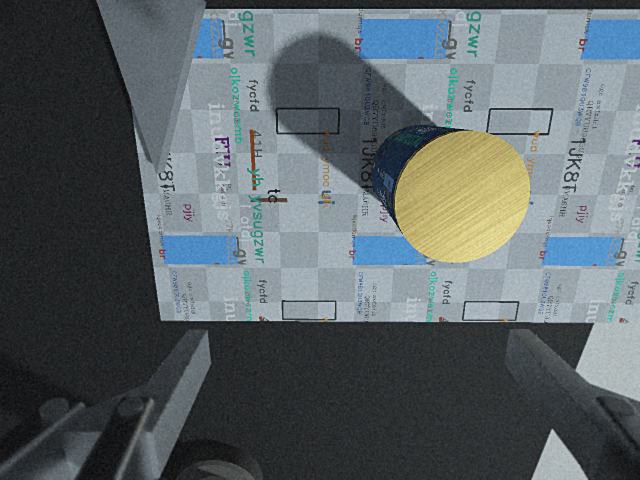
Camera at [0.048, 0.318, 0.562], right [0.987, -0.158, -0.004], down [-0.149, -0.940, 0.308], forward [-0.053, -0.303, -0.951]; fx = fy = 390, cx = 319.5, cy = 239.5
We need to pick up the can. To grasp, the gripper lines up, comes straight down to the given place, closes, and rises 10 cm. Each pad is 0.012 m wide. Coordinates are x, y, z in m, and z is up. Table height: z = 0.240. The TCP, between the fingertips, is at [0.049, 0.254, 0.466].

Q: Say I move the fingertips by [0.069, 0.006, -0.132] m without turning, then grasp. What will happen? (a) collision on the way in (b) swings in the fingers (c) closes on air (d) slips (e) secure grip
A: e

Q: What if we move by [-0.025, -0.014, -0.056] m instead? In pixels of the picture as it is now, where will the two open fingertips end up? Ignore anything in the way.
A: [195, 308] and [389, 308]

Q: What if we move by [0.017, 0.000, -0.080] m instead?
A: [290, 246] and [468, 246]
